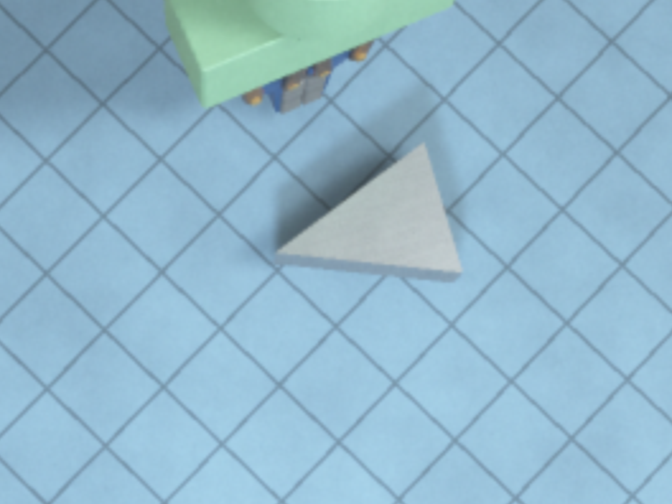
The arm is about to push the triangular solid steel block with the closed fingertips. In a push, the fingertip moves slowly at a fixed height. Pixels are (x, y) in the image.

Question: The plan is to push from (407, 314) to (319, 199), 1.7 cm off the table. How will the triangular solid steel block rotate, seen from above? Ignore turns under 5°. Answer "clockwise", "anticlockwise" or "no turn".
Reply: clockwise
